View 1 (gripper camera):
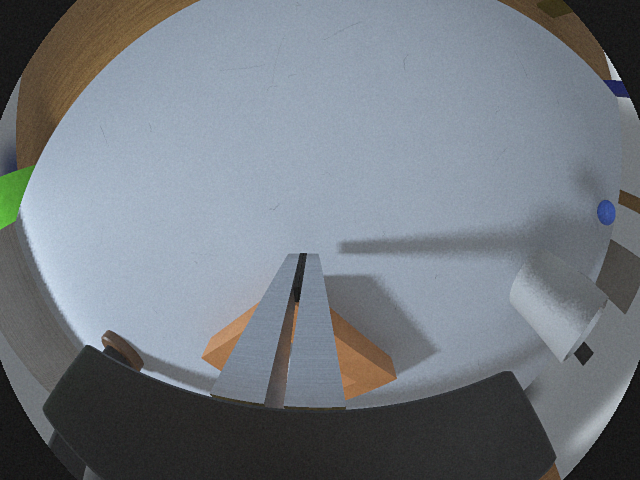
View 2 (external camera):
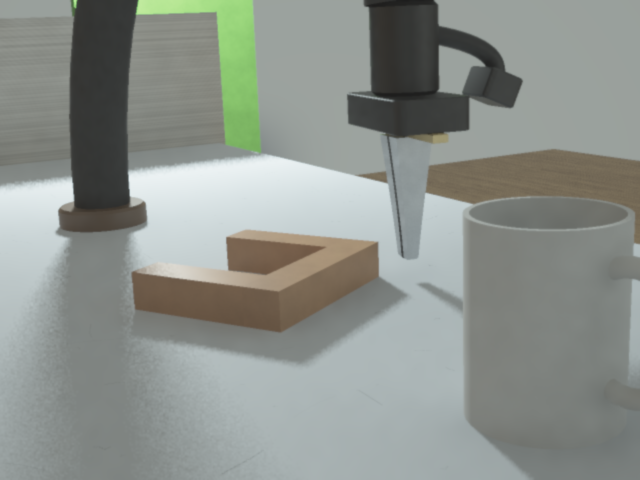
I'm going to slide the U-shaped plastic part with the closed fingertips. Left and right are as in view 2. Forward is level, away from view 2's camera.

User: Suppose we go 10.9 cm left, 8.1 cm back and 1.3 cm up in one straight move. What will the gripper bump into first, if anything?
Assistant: The U-shaped plastic part
